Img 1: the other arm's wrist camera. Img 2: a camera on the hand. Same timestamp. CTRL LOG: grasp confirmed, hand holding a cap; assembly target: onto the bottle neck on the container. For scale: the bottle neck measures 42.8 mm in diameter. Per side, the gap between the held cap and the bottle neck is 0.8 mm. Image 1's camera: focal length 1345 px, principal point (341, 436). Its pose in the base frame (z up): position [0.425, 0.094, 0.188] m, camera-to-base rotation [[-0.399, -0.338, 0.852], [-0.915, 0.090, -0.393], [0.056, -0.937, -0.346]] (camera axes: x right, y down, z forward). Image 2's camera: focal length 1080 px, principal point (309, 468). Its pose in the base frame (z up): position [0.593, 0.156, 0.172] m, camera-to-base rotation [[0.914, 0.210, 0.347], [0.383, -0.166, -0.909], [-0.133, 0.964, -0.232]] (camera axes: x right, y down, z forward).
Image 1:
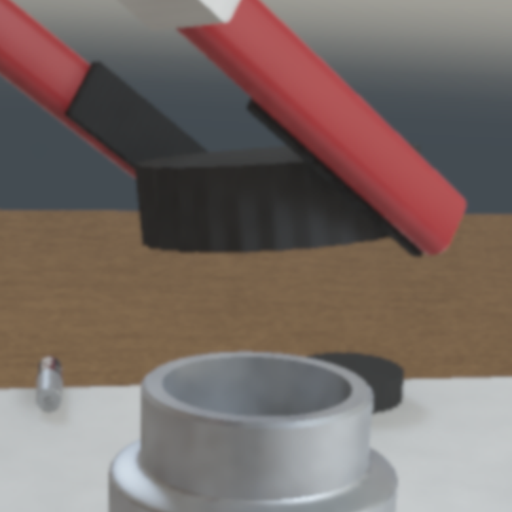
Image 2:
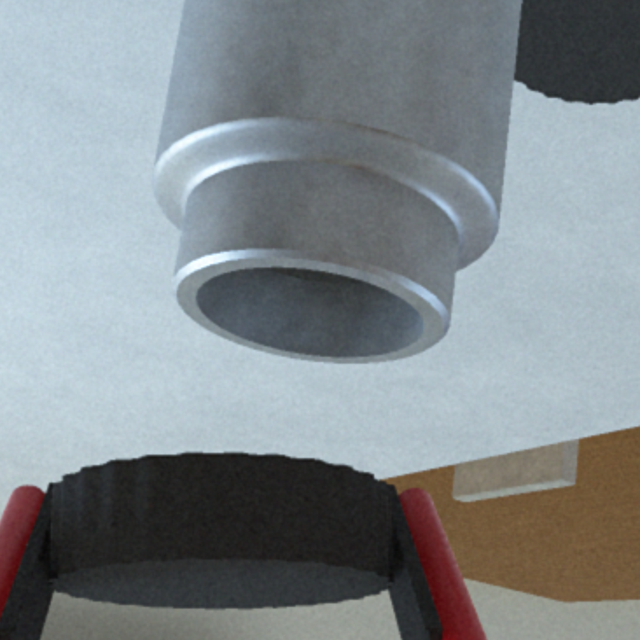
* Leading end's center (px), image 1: (283, 232)
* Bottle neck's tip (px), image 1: (257, 384)
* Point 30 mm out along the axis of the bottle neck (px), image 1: (263, 223)
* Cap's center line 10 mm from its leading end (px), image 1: (279, 173)
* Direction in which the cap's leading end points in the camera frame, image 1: [0.06, 0.96, 0.26]
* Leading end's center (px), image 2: (223, 496)
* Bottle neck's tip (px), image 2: (309, 316)
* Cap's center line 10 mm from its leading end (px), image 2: (223, 565)
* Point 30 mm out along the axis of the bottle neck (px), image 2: (282, 507)
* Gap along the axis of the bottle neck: 30.1 mm
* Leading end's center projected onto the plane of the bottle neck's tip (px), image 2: (254, 301)
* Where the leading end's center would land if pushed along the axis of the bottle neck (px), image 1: (276, 399)
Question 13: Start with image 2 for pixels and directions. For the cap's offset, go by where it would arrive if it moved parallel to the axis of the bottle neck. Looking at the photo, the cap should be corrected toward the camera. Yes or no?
No
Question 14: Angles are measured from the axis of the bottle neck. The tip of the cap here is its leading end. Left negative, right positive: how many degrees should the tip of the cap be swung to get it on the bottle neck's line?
8°
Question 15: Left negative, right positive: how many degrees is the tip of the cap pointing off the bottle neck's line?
-8°
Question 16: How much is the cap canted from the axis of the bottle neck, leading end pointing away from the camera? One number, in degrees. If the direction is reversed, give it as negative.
+2
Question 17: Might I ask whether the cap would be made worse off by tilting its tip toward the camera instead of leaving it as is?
No
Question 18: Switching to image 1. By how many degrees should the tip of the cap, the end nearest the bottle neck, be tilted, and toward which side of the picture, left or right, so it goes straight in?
7° to the left
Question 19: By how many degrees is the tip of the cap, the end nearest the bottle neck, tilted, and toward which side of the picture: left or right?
7° to the right
